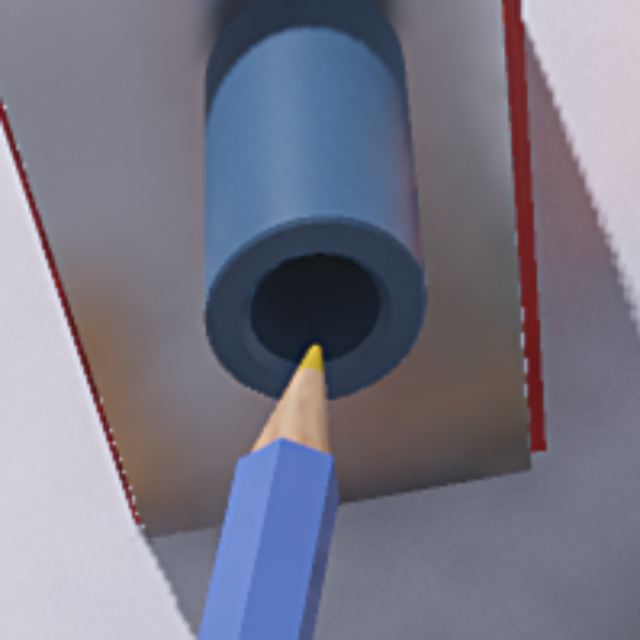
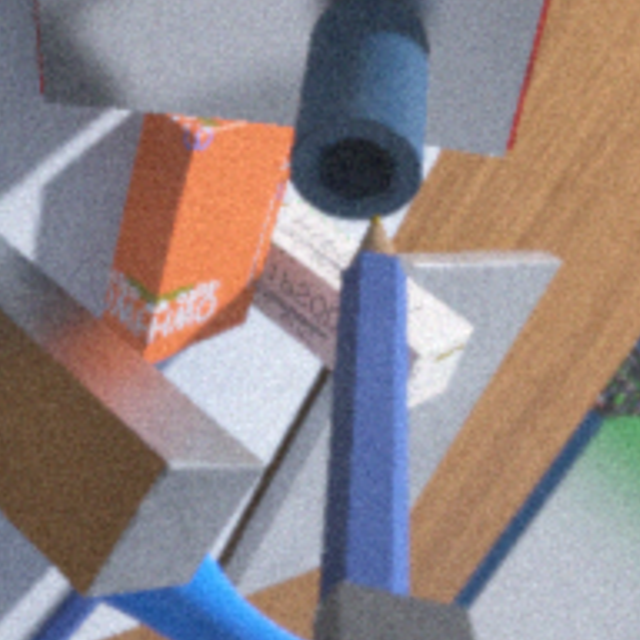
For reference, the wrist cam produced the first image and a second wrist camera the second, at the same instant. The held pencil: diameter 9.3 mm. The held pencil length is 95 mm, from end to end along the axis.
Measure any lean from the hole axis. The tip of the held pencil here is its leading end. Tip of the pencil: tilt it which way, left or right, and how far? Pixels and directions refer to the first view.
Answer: 10° to the left
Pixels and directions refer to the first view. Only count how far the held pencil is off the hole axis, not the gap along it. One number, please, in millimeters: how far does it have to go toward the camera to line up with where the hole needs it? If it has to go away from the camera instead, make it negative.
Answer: -3.8 mm
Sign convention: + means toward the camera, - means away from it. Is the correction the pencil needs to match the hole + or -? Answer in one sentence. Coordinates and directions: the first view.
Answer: The correction is -.
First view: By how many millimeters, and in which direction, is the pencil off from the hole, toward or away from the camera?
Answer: 3.8 mm toward the camera
